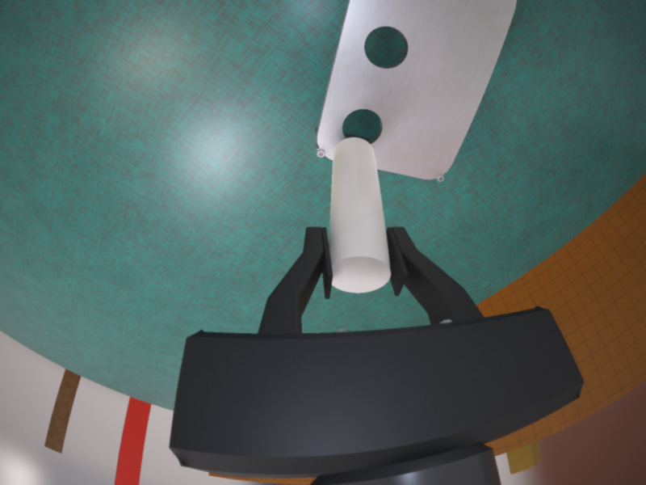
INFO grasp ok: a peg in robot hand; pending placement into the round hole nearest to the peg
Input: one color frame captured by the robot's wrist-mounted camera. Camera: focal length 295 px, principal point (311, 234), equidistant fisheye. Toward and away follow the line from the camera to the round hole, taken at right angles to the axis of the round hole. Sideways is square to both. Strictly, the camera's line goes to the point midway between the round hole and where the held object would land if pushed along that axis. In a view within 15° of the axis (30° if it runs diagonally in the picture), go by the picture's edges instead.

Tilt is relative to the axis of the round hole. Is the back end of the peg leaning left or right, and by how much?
Left, 7°
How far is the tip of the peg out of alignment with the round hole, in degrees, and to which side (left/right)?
7 degrees, right
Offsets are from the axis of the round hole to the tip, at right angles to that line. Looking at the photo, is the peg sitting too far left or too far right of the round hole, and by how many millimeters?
Too far left, 13 mm
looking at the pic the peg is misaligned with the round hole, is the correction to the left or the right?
to the right
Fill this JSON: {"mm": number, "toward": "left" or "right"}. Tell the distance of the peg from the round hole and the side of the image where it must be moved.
{"mm": 13, "toward": "right"}
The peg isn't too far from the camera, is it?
Yes, it is.
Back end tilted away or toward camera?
away
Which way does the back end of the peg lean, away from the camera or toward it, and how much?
Away from the camera, 2 degrees.
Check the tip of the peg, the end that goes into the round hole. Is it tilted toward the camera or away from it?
Toward the camera
